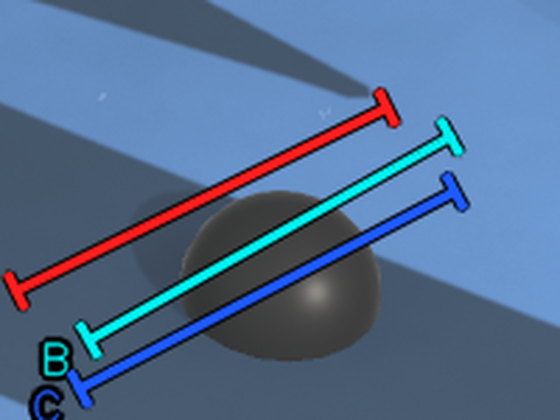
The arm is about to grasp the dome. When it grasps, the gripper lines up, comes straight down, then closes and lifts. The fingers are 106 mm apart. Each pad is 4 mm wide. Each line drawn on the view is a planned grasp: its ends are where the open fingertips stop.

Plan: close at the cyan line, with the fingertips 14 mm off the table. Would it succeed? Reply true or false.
false
